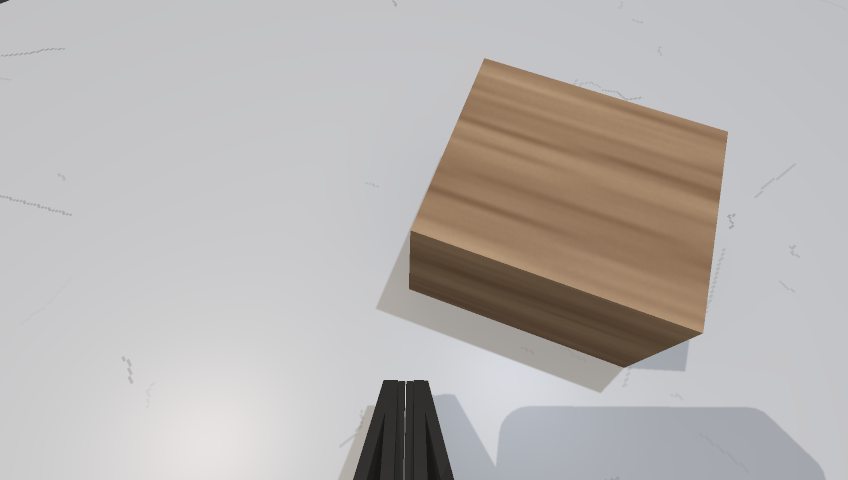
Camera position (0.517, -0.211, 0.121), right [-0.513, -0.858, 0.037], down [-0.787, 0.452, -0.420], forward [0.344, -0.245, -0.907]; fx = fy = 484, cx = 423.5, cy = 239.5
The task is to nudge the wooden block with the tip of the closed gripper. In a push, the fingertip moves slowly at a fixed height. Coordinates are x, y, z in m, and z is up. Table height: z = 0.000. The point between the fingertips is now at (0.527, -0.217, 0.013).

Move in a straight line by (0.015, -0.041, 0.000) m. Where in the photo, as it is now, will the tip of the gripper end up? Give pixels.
(521, 259)

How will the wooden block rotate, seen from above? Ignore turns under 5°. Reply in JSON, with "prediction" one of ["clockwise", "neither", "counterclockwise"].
{"prediction": "neither"}
